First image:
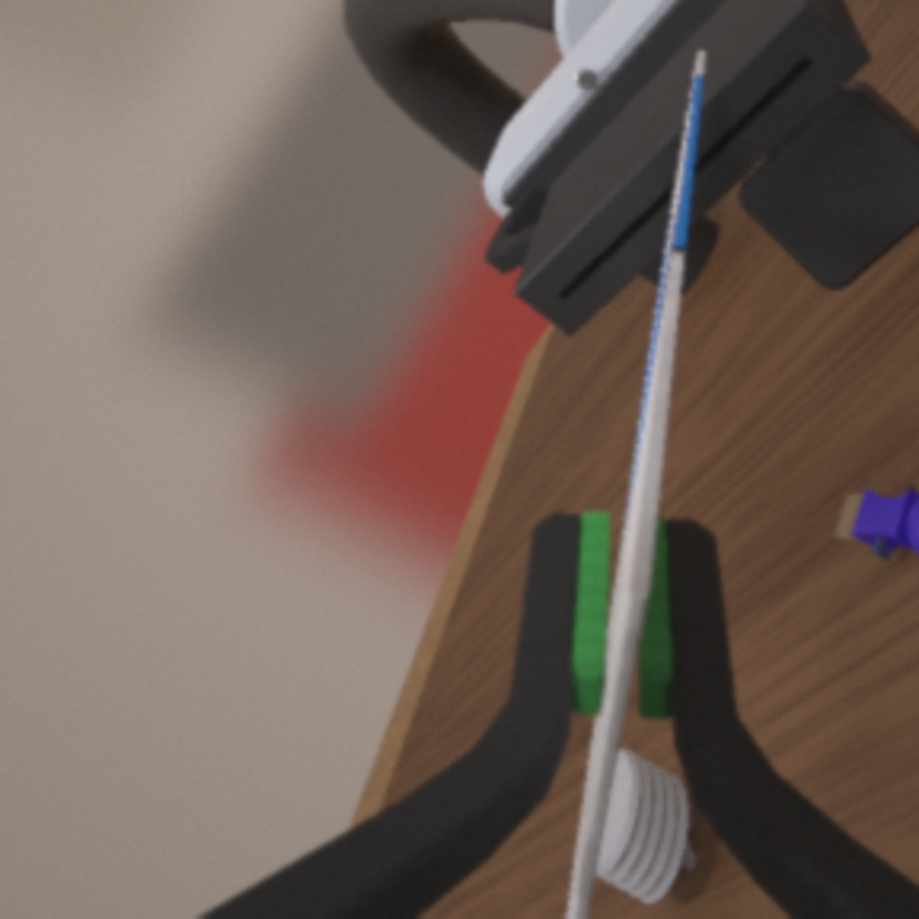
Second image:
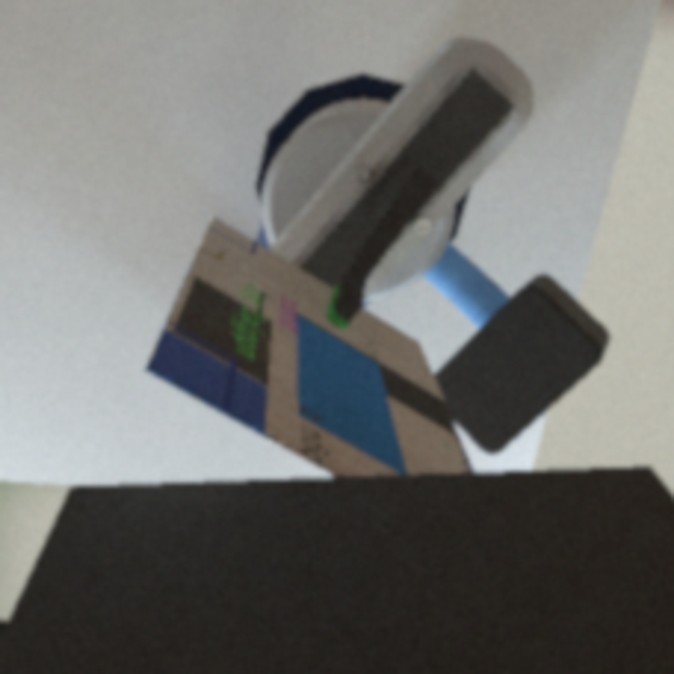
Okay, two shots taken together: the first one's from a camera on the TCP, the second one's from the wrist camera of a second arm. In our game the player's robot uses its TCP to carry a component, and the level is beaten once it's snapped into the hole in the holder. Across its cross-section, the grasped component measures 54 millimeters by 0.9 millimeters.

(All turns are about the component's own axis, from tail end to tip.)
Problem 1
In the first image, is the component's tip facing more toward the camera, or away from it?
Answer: Away

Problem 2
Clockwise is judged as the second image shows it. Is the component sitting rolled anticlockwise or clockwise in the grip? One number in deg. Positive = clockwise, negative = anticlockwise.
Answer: -6
